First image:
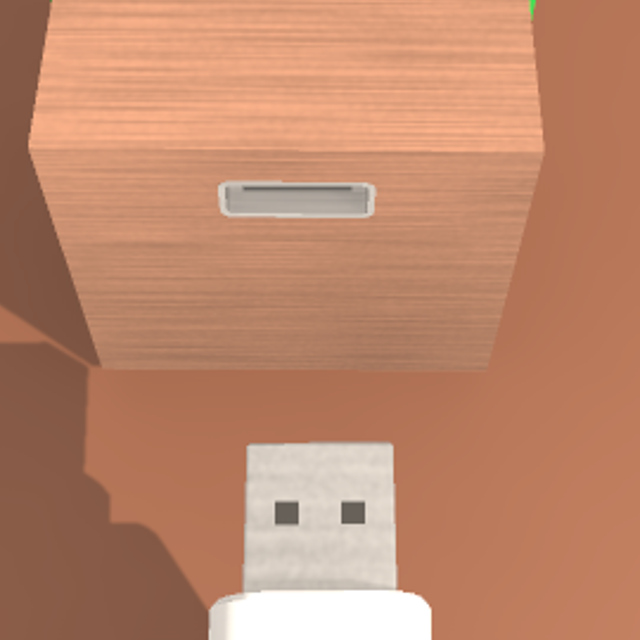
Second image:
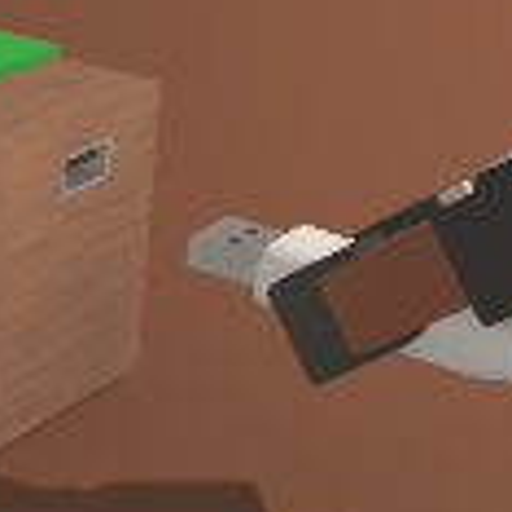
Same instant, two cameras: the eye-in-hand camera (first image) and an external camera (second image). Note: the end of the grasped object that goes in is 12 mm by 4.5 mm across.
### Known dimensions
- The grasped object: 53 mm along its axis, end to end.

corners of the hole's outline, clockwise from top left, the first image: [224, 184], [368, 186], [367, 214], [227, 213]
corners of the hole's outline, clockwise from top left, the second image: [64, 161], [109, 141], [106, 173], [61, 194]
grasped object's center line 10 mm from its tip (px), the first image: [320, 575]
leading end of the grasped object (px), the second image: [207, 239]
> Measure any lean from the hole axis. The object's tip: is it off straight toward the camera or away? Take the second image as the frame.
Toward, by 2°.
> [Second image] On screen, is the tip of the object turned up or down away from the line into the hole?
up
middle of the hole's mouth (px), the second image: [85, 167]
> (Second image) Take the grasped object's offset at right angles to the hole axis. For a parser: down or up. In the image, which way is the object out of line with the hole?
down
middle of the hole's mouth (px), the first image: [297, 199]
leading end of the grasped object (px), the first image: [320, 449]
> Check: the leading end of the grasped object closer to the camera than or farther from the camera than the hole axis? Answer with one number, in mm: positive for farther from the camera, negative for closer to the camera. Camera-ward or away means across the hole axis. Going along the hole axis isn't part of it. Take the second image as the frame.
+4.7
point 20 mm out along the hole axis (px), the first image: [291, 420]
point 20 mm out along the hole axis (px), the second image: [203, 198]
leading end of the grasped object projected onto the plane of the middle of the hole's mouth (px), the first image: [322, 237]
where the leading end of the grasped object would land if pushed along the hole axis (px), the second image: [90, 208]
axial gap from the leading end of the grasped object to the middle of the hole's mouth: 19.9 mm
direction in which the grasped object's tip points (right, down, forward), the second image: [-0.90, -0.25, 0.36]
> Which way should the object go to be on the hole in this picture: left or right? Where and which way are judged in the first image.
left
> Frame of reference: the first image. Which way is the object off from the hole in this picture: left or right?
right
